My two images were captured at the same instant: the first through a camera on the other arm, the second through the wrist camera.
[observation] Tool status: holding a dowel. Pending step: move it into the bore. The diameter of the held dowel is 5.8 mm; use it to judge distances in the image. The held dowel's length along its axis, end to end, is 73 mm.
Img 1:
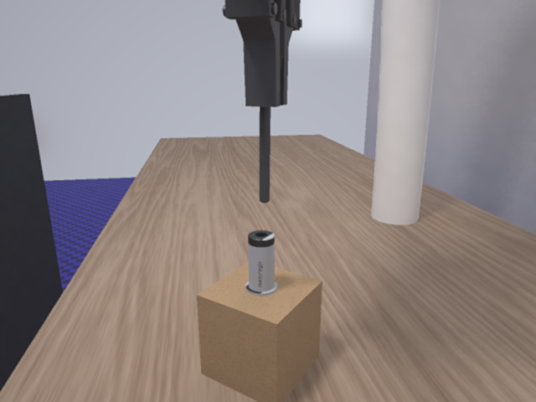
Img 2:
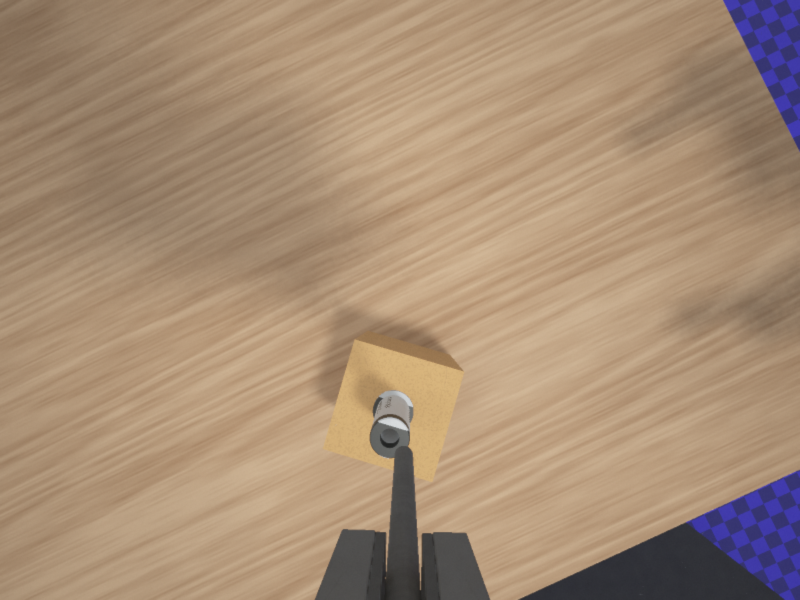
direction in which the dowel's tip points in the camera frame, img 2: [0.01, 0.03, 1.00]
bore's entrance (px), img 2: (389, 438)
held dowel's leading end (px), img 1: (264, 201)
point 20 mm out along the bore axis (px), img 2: (386, 462)
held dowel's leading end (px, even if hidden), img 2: (403, 454)

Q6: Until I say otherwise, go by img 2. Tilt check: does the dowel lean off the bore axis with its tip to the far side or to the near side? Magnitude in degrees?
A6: far side, 1°
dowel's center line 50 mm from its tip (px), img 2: (402, 578)
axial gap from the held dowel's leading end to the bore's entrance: 21.8 mm
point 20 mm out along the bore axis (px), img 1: (261, 201)
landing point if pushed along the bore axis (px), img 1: (264, 238)
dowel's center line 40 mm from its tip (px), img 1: (264, 127)

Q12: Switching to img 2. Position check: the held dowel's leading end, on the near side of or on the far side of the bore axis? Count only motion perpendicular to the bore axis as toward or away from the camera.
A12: near side

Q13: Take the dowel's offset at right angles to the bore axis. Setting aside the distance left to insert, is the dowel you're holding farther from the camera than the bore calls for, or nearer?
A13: Nearer
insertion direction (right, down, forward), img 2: [0.02, 0.01, 1.00]

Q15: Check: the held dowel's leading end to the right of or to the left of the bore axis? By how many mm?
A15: right, 5.3 mm

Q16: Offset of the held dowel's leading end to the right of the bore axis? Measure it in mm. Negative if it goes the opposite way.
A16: +5.3
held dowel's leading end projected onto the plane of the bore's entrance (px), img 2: (404, 428)
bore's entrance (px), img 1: (261, 234)
